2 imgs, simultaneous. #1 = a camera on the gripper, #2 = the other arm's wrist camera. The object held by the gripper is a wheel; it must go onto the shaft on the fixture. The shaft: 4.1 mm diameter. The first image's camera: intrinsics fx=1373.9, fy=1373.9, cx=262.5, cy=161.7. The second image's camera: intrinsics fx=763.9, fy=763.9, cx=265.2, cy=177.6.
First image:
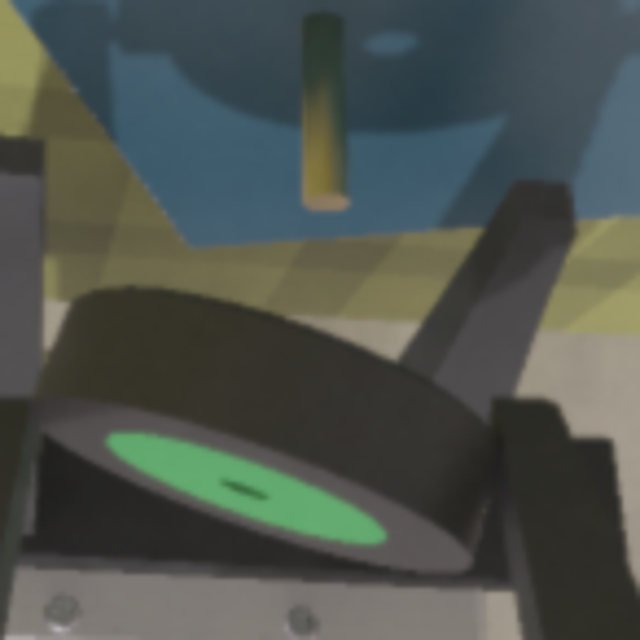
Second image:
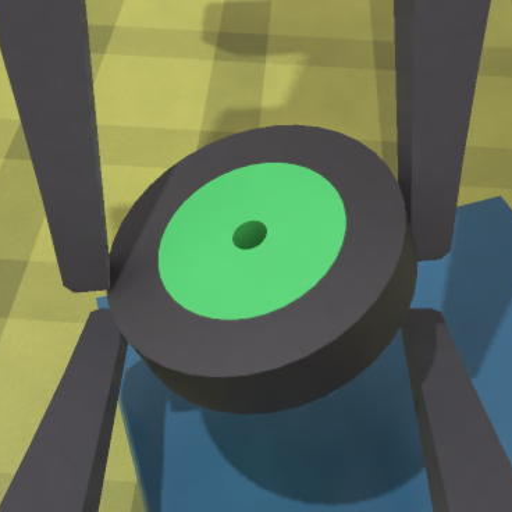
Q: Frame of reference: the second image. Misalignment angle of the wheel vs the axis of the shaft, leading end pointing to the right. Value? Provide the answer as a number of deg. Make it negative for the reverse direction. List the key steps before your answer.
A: Leading end at (271, 279)
10 mm back along its center line: (250, 236)
If it were straight, that would be at (274, 231)
The difference has a component of 23.8 px to the left
At about 7.62 px/mm, that's 23.8 / 7.62 = 3.1 mm
Its back end leans asin(3.1 / 10) = 18° that way, so its leading end points to the right
=> 18

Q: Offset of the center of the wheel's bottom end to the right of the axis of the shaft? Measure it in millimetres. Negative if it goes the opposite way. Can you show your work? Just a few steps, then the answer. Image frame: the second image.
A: Leading end at (271, 279), shaft at (287, 302)
Gap along the axis ≈ 14.7 mm
Pushed straight on, it lands at (268, 340)
Its miss has a component of 16.4 px to the left
Scale that way ≈ 6.38 px/mm
Offset = 16.4 / 6.38 = 2.6 mm
=> -2.6

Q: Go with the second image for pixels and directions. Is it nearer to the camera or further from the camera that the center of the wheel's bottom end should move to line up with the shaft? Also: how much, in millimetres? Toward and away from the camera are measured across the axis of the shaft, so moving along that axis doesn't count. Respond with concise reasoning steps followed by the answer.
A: The second image: leading end at (271, 279), shaft at (287, 302)
The first image: leading end at (281, 381), shaft at (326, 203)
Let g be the gap along the axis, d the offset away from the second image's camera, and s the offset to the right in the second image
s ≈ -2.6 mm
In the second image it looks 3.0 mm out along the axis: 0.61 g + 0.79 d + 0.01 s = 3.0
In the first image it looks 16.1 mm out along the axis: 0.93 g - 0.36 d + 0.1 s = 16.1
Solving: g = 14.7 mm, d = -7.5 mm
=> Further, 7.5 mm

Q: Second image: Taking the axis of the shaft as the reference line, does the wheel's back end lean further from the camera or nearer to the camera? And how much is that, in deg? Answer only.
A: Nearer, 4 deg
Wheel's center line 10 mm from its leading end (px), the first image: (245, 487)
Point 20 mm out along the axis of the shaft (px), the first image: (330, 422)
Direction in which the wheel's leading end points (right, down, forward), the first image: [0.32, -0.87, 0.38]
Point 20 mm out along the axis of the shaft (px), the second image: (294, 216)
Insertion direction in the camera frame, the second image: [-0.03, 0.72, 0.69]
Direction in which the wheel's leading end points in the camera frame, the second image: [0.29, 0.66, 0.69]
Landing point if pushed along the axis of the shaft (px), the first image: (280, 229)

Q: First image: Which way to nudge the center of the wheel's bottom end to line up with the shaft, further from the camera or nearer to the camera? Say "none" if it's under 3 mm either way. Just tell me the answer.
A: Nearer

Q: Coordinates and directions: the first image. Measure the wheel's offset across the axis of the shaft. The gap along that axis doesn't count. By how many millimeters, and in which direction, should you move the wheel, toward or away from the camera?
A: 6.5 mm toward the camera
